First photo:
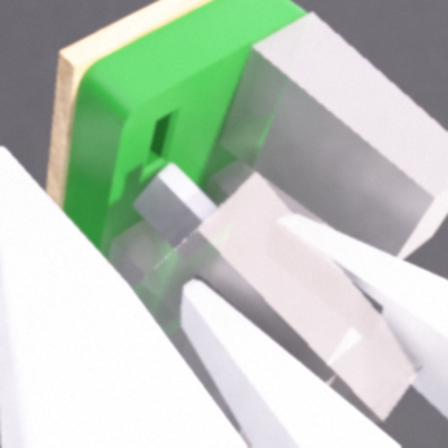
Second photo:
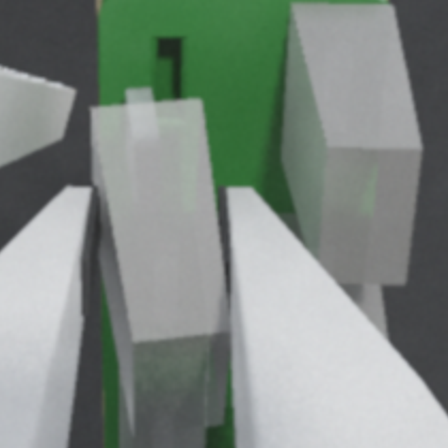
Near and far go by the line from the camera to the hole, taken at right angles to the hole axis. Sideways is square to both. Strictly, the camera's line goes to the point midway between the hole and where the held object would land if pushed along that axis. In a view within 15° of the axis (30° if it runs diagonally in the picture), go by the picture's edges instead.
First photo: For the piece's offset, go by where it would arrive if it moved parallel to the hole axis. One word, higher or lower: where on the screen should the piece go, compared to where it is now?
higher

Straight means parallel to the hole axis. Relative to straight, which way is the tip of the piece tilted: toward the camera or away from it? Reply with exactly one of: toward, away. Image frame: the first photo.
toward
